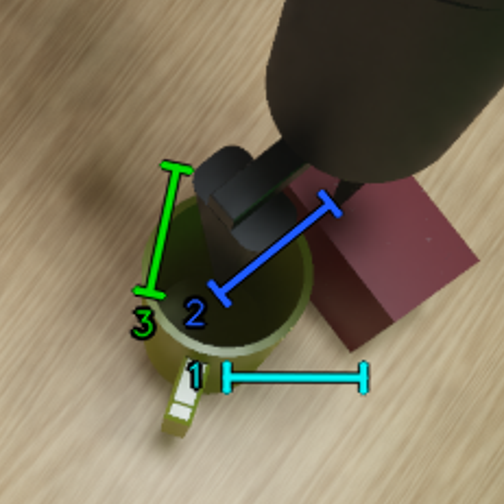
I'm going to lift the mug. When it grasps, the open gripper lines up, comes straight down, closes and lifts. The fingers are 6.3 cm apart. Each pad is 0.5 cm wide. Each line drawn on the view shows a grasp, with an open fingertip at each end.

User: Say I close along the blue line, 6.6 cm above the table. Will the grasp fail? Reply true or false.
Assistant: false
